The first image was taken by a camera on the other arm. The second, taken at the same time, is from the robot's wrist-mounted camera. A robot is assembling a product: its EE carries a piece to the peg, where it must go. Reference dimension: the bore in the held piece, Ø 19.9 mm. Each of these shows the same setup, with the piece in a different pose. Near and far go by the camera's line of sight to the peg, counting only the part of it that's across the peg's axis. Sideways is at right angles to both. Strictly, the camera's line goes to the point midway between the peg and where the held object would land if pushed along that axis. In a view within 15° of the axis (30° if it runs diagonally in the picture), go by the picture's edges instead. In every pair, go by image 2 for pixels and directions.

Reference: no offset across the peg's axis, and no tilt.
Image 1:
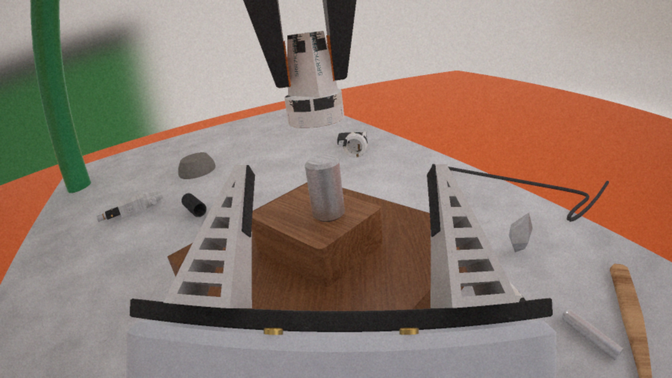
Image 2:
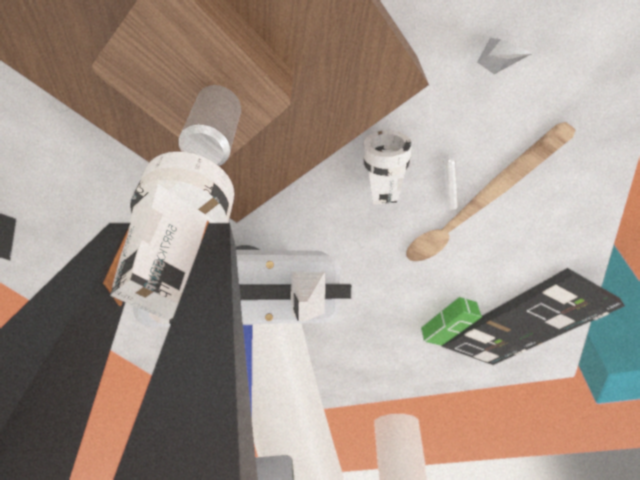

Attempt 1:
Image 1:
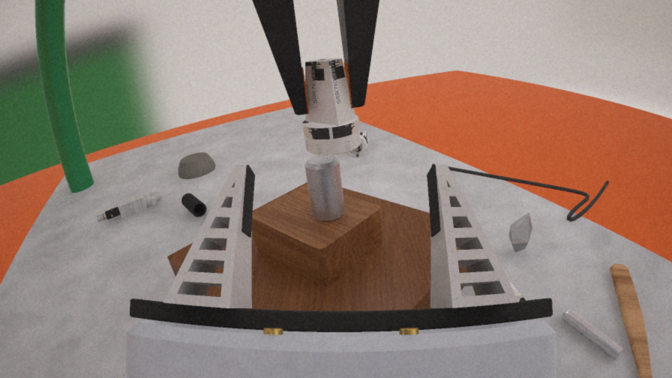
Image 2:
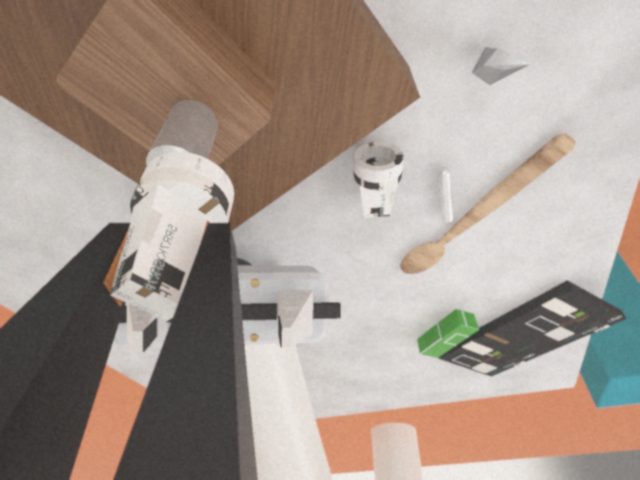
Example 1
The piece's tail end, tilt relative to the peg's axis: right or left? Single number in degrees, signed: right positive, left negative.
0

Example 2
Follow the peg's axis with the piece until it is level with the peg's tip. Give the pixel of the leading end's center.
(194, 174)

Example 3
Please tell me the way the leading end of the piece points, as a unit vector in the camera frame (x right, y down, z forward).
[0.00, -0.74, 0.68]
